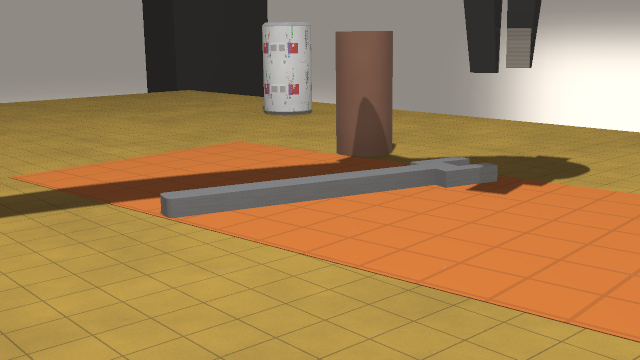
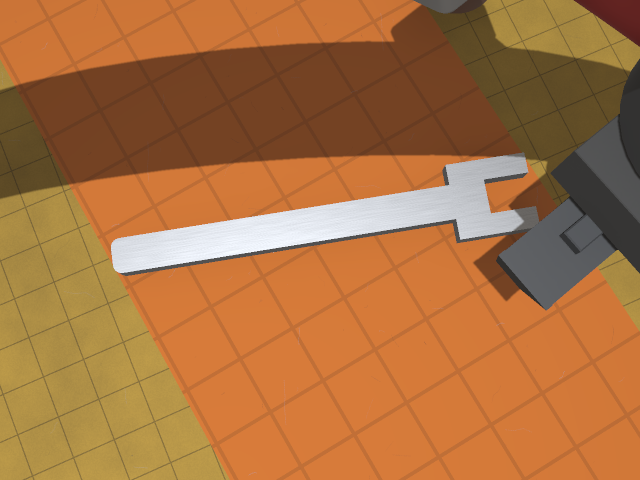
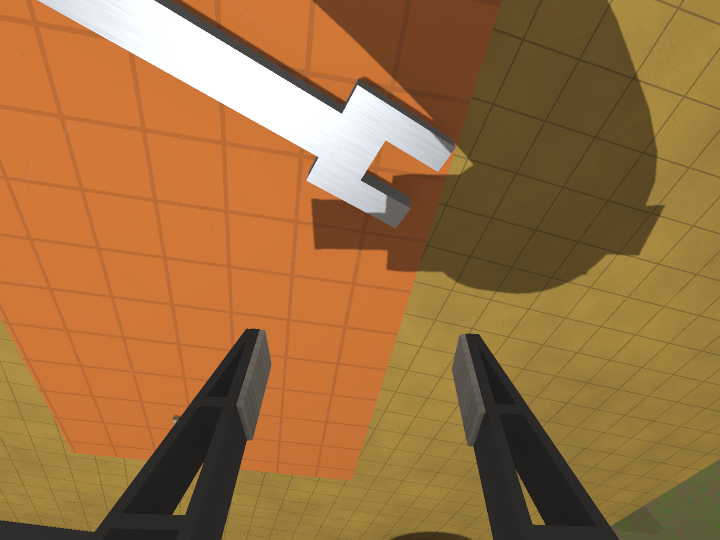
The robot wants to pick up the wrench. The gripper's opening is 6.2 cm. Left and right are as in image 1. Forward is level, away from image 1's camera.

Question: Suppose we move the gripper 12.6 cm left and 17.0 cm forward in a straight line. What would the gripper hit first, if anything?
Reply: The cylinder
